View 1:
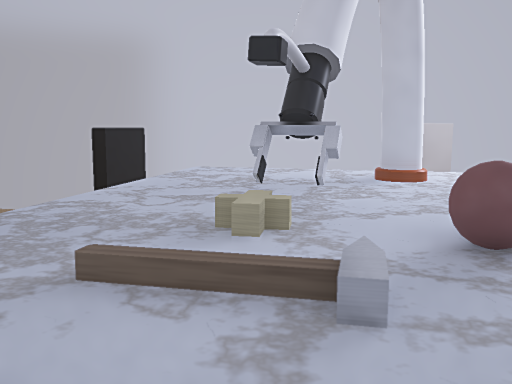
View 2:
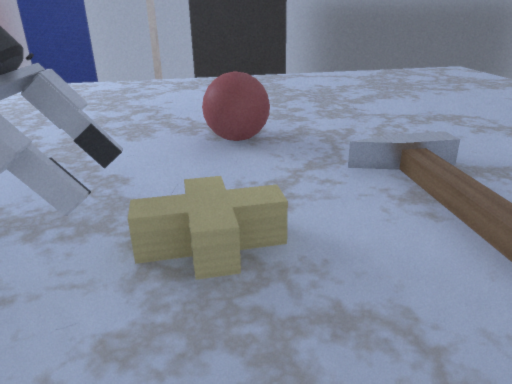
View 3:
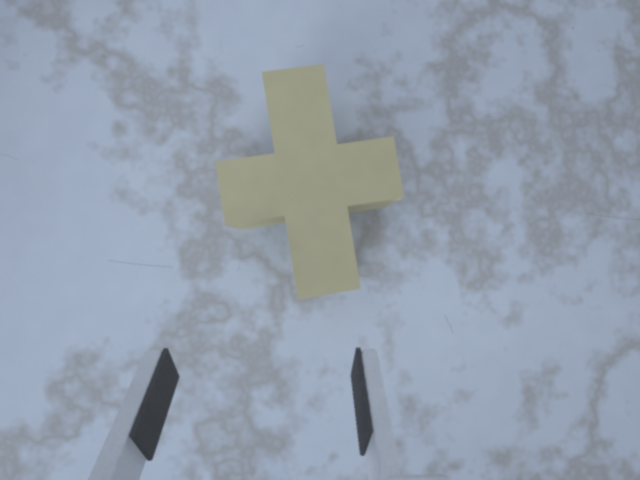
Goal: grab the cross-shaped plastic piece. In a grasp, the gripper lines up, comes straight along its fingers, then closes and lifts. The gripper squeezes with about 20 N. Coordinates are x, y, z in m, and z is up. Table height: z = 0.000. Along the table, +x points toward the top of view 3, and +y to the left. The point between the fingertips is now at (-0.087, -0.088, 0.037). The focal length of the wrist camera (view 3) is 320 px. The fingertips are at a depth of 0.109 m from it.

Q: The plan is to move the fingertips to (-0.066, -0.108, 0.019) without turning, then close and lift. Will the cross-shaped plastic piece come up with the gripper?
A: Yes.

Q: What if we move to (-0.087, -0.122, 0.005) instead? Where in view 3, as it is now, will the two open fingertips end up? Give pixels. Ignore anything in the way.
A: (283, 334) and (416, 334)

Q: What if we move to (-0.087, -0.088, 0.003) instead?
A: (205, 335) and (340, 335)

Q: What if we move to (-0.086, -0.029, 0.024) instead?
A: (22, 348) and (190, 347)

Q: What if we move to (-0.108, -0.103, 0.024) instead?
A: (228, 405) and (385, 403)

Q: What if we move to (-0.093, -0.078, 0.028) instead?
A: (156, 371) and (323, 369)

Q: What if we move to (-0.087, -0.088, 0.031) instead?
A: (181, 356) and (350, 355)

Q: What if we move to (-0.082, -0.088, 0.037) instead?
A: (174, 347) and (352, 346)
